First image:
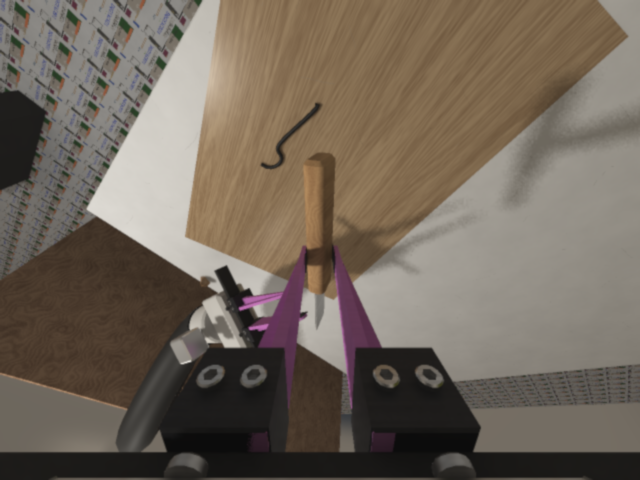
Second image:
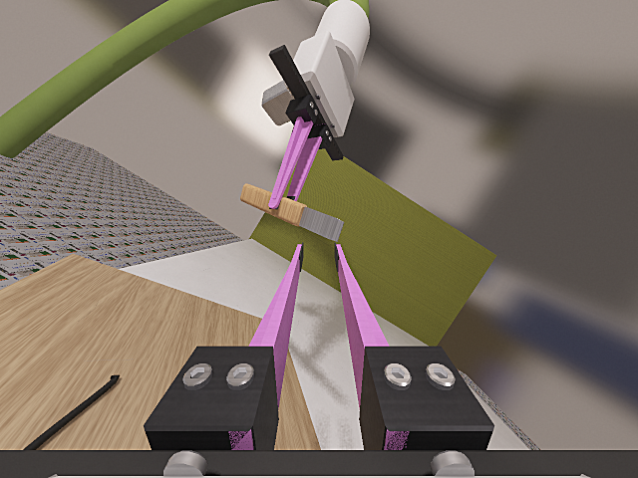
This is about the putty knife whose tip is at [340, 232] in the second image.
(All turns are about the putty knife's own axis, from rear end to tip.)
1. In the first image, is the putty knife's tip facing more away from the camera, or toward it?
away
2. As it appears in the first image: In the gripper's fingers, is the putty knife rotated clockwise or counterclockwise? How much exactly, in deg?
20 degrees clockwise
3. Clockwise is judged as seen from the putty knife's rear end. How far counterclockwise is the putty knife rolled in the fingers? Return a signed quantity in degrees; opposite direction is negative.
-20
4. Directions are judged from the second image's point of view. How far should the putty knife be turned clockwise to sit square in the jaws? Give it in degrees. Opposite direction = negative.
20
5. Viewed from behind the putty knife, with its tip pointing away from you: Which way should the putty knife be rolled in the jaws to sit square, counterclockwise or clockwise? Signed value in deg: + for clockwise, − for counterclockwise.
-20
